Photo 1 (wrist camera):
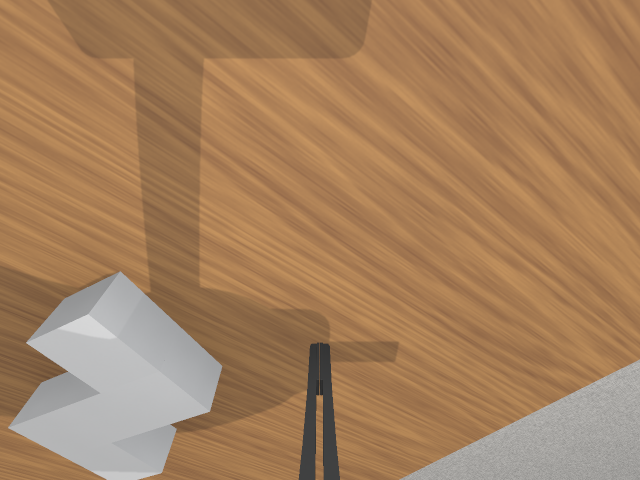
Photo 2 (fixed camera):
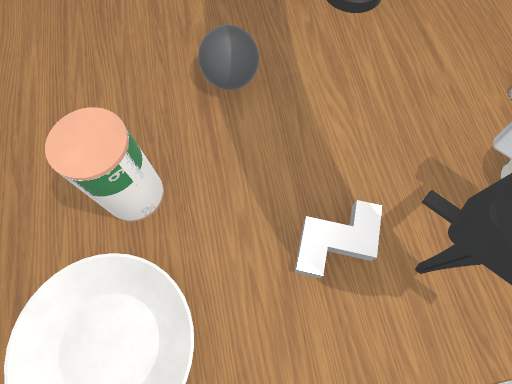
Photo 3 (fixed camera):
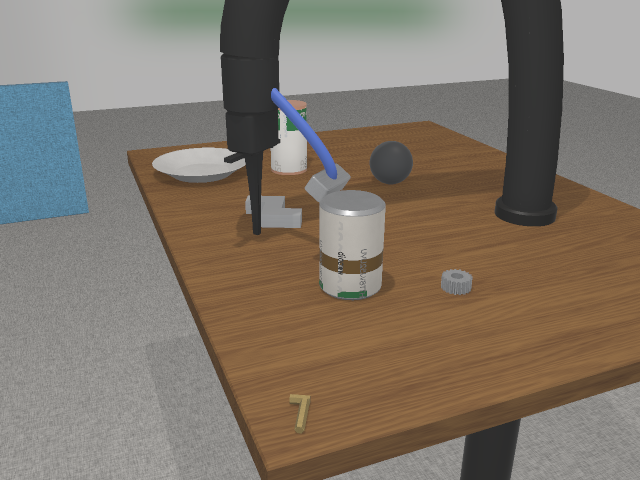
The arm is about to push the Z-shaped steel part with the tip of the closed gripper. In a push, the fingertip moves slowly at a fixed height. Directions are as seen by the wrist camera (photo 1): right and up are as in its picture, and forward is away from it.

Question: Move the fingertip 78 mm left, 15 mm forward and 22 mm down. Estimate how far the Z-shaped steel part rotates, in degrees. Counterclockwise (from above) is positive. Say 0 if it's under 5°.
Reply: 0

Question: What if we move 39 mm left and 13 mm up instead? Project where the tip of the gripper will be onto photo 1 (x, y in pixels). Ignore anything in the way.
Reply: (212, 313)
